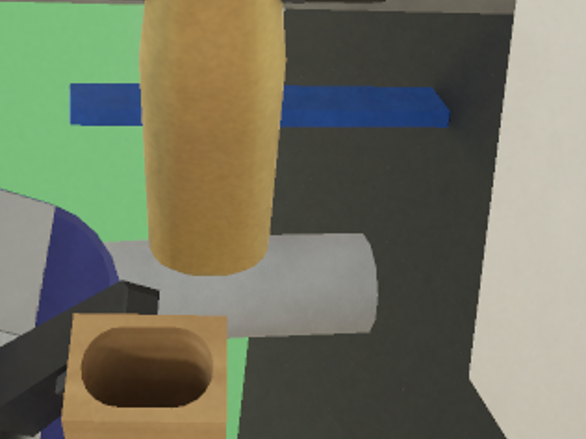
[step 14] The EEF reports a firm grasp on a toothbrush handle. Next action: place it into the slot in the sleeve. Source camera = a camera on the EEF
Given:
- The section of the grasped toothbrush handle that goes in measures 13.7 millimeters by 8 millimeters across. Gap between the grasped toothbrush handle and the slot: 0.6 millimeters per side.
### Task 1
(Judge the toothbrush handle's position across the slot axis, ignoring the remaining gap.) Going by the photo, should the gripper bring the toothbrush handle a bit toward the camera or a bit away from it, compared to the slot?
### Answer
A bit toward the camera, 10.4 mm.
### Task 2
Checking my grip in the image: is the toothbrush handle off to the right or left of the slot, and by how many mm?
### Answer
Right, 7.2 mm
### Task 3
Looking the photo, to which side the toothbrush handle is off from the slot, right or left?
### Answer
Right
